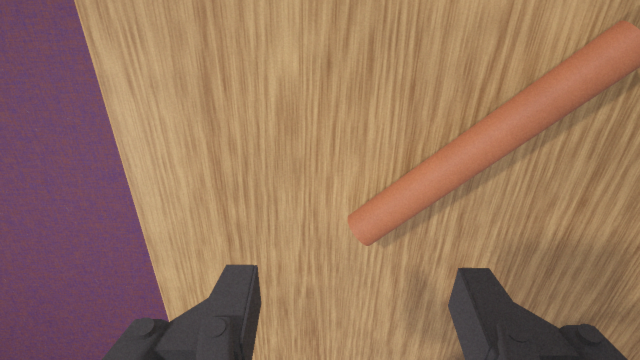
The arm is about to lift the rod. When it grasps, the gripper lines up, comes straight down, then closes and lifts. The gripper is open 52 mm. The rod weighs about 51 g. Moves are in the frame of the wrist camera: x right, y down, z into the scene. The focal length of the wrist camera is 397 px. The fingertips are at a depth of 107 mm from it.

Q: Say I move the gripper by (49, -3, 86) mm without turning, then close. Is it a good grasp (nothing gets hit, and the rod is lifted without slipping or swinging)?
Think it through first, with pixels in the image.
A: Open fingertips: (387, 231) and (494, 233)
Their height above the table: 42 mm
Way in: clear.
Between the pads: nothing. They close 21 mm short of it.
Answer: No

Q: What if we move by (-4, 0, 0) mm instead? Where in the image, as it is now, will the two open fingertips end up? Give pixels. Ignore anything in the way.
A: (243, 284) and (436, 287)

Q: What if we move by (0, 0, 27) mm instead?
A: (271, 263) and (425, 265)

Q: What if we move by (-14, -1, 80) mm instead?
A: (254, 237) and (365, 239)

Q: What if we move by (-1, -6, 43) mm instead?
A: (275, 237) and (412, 239)

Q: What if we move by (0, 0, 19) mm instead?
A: (268, 268) and (432, 270)

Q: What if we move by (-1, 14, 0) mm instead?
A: (255, 335) and (448, 338)

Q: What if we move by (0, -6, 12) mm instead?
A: (265, 252) and (439, 255)
